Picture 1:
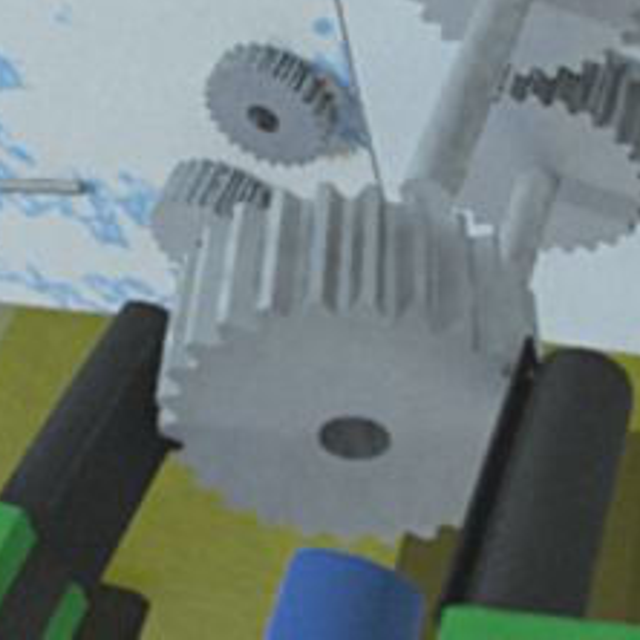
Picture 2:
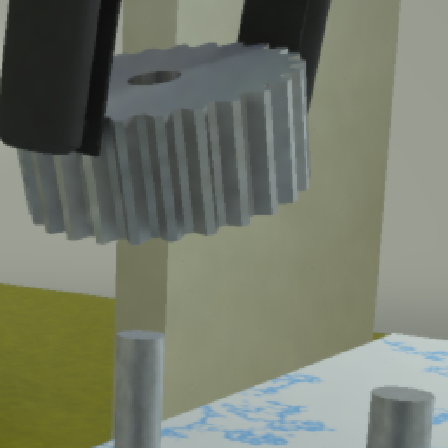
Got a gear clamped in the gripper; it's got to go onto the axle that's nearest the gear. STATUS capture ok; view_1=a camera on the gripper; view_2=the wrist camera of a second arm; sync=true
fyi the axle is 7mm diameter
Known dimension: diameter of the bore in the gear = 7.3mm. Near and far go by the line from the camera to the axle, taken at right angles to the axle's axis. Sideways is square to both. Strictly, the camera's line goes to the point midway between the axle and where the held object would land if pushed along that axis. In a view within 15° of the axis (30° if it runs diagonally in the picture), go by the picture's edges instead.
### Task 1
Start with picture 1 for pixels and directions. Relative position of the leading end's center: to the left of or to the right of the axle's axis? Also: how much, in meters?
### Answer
left, 0.002 m
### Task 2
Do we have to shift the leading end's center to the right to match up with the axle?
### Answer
yes
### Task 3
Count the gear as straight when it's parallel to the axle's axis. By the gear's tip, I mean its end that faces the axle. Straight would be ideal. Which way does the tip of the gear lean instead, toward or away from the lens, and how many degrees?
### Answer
Away from the lens, 13°
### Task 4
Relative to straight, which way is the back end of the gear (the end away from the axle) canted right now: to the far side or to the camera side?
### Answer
Camera side
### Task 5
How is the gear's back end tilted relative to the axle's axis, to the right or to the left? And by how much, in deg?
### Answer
right, 14°
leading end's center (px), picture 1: [356, 321]
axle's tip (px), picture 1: [426, 197]
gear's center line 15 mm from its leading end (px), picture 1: [354, 433]
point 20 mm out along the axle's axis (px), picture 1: [376, 331]
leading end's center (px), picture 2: [167, 189]
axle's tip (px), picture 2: [141, 334]
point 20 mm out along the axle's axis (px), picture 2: [145, 196]
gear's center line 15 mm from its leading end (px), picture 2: [154, 82]
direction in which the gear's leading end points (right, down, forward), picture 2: [0.14, 0.87, 0.46]
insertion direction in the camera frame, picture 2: [-0.03, 0.98, 0.20]
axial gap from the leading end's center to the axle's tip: 0.021 m
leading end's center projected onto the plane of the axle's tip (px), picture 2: [161, 336]
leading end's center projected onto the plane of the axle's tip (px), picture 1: [411, 179]
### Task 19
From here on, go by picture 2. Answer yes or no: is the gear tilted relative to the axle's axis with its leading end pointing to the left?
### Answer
no
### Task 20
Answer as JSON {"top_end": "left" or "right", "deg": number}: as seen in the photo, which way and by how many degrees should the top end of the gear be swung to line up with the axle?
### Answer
{"top_end": "right", "deg": 9}
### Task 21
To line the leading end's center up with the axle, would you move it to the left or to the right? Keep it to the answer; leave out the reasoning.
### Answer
left
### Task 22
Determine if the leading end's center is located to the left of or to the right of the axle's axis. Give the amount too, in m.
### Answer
right, 0.003 m
